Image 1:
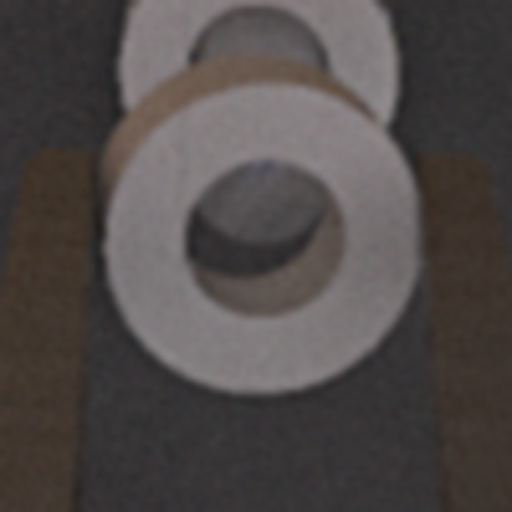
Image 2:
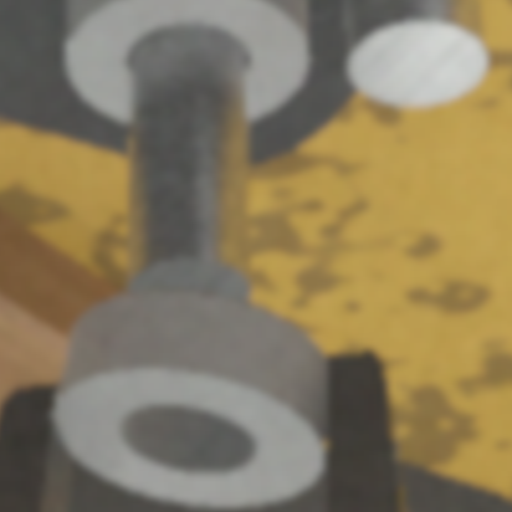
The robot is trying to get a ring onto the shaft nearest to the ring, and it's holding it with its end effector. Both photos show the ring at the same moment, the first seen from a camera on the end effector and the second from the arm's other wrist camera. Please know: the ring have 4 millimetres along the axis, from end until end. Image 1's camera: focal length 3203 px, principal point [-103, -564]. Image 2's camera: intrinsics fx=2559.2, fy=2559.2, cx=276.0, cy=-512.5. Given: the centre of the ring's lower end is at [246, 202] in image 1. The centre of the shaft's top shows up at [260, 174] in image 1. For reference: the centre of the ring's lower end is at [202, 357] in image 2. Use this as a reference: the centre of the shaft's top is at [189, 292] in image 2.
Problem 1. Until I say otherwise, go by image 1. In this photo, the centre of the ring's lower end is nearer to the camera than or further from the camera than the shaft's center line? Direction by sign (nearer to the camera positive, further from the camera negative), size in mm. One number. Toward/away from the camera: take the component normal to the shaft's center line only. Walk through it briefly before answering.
Image 1: leading end at [246, 202], shaft at [260, 174]
Image 2: leading end at [202, 357], shaft at [189, 292]
Let g be the gap along the axis, d the offset away from image 1's camera, and s the offset to the right in image 1
s ≈ -0.6 mm
In image 1 it looks 1.1 mm out along the axis: 0.34 g + 0.94 d + 0.01 s = 1.1
In image 2 it looks 3.1 mm out along the axis: 0.86 g - 0.51 d + 0.09 s = 3.1
Solving: g = 3.6 mm, d = -0.1 mm
=> +0.1
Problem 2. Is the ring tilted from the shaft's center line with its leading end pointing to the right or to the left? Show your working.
Leading end at [246, 202]
10 mm back along its center line: [291, 291]
If it were straight, that would be at [246, 291]
The difference has a component of 44.2 px to the right
At about 25.54 px/mm, that's 44.2 / 25.54 = 1.7 mm
Its rear end leans asin(1.7 / 10) = 10° that way, so its leading end points to the left
=> Left
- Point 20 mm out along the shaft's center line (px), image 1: [264, 358]
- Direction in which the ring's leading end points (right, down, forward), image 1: [-0.07, -0.12, 0.99]
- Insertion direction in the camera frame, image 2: [-0.03, -0.66, 0.75]
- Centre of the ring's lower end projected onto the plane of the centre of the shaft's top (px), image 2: [201, 291]
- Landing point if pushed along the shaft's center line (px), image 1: [246, 172]
